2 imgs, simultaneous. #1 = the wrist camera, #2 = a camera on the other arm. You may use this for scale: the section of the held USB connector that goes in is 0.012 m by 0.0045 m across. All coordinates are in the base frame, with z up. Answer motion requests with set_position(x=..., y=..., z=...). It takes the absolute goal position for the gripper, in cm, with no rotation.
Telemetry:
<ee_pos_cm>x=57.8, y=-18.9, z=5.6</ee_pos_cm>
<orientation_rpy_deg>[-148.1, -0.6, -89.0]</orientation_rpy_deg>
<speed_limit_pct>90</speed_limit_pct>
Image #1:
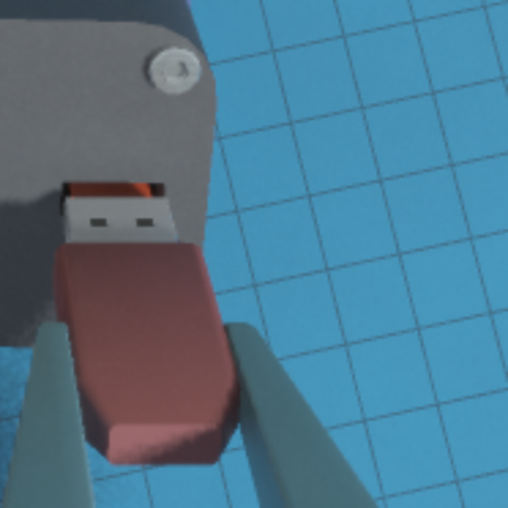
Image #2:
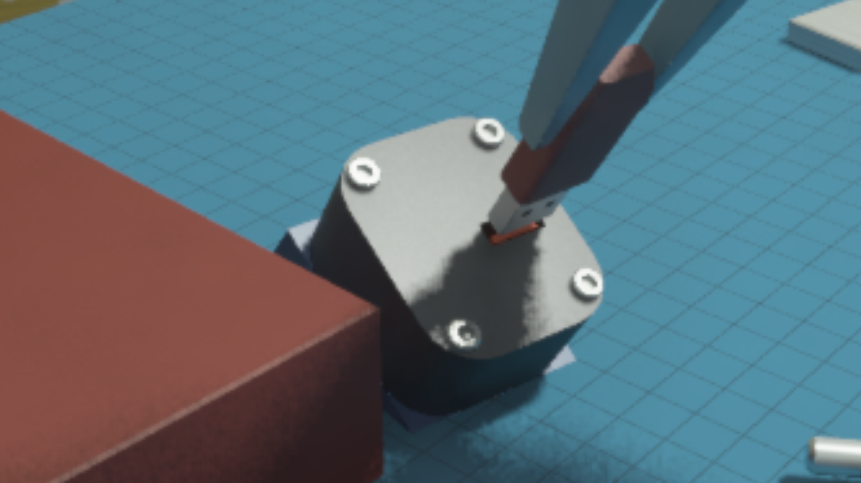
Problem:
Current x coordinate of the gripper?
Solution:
57.8
